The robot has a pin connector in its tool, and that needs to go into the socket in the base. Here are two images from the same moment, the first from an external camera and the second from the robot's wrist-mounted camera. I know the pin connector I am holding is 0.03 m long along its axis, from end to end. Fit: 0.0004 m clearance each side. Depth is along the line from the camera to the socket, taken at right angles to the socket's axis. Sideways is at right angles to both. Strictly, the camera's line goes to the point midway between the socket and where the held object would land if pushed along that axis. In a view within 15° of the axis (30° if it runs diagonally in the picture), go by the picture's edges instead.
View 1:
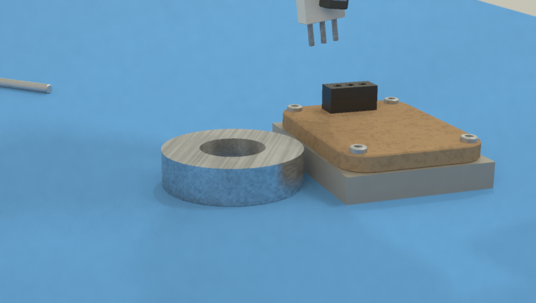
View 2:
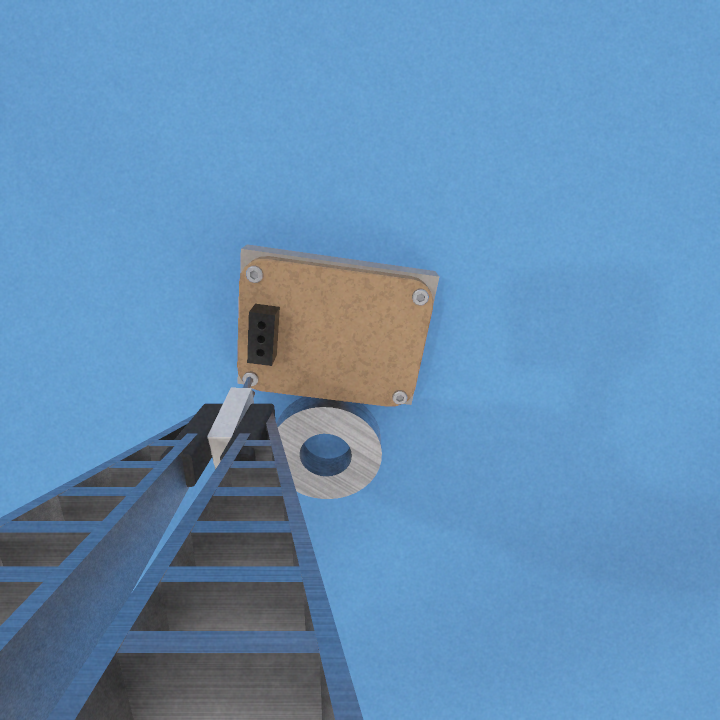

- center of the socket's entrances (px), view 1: (350, 84)
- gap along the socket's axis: 16.6 mm
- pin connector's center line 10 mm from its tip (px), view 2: (244, 412)
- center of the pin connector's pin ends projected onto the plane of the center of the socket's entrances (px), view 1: (322, 87)
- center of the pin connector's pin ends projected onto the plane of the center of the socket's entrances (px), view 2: (262, 370)

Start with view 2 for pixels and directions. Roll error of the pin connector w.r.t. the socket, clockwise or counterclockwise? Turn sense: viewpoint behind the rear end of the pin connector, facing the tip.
counterclockwise

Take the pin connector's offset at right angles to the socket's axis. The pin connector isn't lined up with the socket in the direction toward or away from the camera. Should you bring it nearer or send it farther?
Nearer

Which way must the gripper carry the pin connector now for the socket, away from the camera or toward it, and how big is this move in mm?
Toward the camera, 10.2 mm.
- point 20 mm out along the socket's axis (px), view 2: (246, 364)
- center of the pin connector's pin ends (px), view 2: (252, 392)
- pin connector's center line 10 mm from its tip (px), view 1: (321, 15)

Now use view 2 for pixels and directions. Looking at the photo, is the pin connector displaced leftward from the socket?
No

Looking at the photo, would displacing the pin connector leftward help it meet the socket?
Yes
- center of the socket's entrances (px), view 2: (260, 339)

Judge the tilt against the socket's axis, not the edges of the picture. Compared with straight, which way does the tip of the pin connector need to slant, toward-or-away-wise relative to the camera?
Away from the camera
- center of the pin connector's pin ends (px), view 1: (323, 43)

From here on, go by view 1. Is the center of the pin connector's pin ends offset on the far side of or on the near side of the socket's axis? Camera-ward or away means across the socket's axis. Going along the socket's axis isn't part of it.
near side

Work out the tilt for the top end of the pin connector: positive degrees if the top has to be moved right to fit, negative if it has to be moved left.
+6°

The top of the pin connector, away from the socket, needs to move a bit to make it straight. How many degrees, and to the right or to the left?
6° to the right
